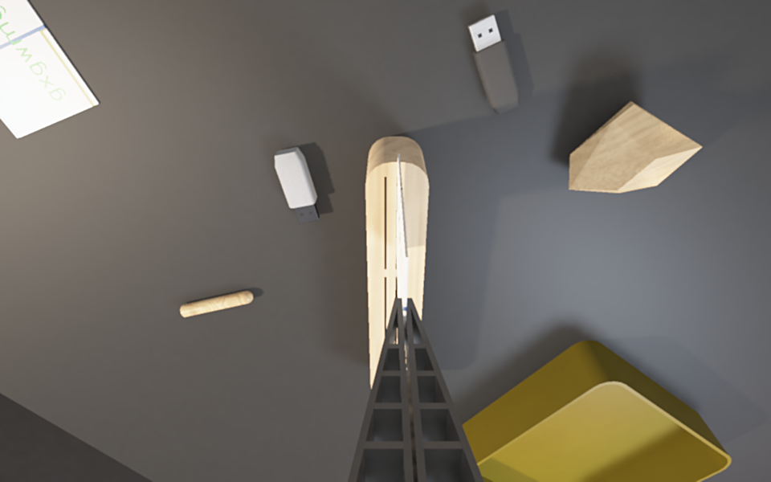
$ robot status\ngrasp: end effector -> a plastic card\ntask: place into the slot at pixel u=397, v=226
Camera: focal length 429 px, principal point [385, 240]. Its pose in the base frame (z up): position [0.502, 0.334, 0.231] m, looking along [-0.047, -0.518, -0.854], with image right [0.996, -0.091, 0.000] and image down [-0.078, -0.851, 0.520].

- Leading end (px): [397, 206]
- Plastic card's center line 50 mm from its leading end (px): [401, 264]
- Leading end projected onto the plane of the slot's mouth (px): [397, 203]

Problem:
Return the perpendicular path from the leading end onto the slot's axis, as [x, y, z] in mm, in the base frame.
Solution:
[-1.1, -12.5, 0.0]

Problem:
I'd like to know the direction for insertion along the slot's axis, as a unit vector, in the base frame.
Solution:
[0.00, 0.00, -1.00]

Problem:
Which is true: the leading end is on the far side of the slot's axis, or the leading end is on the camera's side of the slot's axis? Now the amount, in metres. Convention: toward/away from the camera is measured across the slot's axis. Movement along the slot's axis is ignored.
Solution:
Camera's side, 0.0125 m

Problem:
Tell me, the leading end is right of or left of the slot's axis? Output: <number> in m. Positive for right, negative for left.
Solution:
0.0007

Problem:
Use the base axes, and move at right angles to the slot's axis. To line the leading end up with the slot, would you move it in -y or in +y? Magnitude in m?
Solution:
-y, 0.0125 m
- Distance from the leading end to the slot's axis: 0.0126 m
